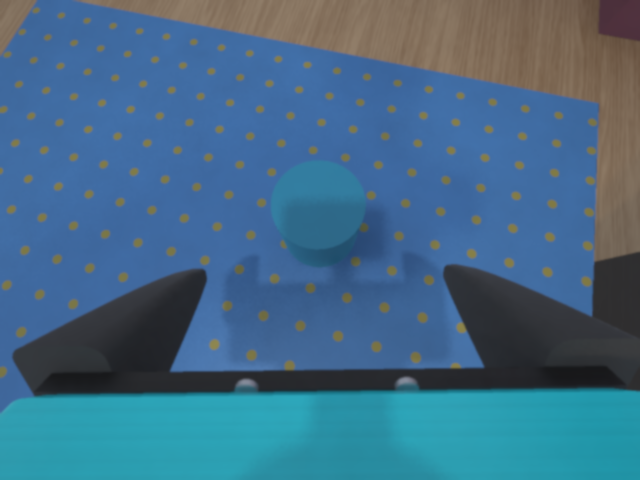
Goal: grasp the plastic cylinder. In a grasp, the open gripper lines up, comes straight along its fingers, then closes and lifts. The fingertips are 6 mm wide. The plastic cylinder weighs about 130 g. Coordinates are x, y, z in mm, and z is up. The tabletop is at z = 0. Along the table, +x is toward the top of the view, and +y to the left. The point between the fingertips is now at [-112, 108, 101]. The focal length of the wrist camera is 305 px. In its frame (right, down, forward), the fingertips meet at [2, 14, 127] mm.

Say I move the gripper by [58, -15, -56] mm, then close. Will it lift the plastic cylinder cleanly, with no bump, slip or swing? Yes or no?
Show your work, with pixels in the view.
Open fingertips: [270, 197] and [424, 194]
Their height above the table: 45 mm
Way in: clear.
The fingers overlap it by 21 mm from their tips.
Width at the pads: 55 mm
Once gripped, the pads press on it head-on.
Weight: about 130 g
Center of mass: [319, 219]
The pads can hold that.
Answer: Yes

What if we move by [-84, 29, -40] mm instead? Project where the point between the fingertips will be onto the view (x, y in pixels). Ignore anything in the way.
[264, 462]

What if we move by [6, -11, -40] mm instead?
[345, 272]

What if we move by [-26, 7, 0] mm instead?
[307, 338]

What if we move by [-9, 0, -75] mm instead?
[324, 304]

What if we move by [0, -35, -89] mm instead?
[375, 292]

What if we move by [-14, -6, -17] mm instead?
[336, 308]

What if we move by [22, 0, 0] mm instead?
[324, 221]

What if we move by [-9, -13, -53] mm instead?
[346, 303]
